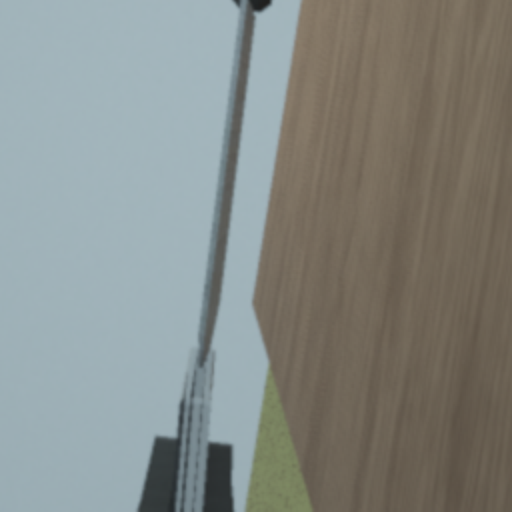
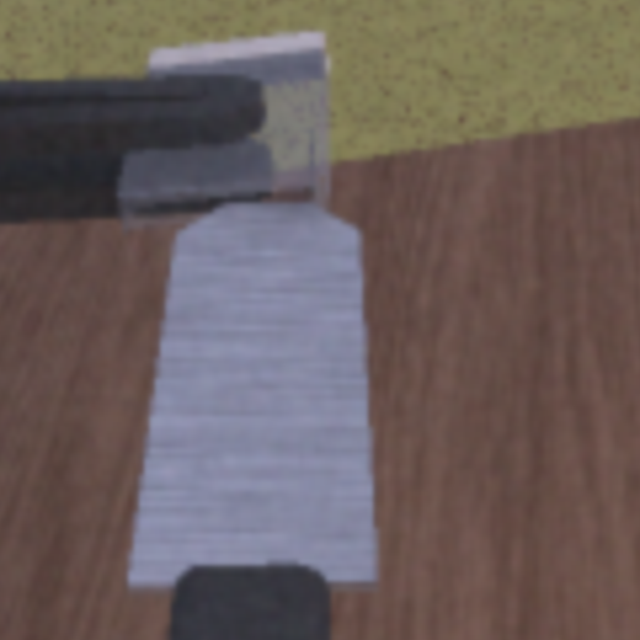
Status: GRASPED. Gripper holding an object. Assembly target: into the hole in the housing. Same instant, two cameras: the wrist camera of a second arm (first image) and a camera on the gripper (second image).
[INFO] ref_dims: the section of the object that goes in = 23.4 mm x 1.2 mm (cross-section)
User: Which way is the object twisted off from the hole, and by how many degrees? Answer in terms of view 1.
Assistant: Clockwise, 6°
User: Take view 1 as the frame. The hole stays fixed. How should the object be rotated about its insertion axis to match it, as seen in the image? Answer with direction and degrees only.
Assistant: counterclockwise 6 degrees
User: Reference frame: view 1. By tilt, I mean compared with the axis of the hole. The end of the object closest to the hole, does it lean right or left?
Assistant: It leans left.
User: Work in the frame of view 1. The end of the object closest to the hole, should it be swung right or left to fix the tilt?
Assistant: It should be swung right.
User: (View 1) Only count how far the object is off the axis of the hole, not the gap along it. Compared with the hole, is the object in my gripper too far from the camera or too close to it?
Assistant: It's too far from the camera.
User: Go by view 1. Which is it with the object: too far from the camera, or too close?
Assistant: Too far from the camera, 6.1 mm.
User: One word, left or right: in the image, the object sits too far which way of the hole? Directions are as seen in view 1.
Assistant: right
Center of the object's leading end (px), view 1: x=204, y=358
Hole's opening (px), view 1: x=199, y=371
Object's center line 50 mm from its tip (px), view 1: x=236, y=108
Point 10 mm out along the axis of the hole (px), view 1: x=204, y=316
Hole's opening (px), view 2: x=222, y=203
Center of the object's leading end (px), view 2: x=268, y=205
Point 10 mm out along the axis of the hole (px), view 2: x=218, y=240
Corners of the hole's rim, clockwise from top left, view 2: x=130, y=206, x=312, y=187, x=314, y=201, x=133, y=220
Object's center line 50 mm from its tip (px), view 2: x=258, y=443
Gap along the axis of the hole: 0.4 mm
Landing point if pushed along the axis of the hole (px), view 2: x=268, y=203
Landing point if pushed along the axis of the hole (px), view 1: x=204, y=360
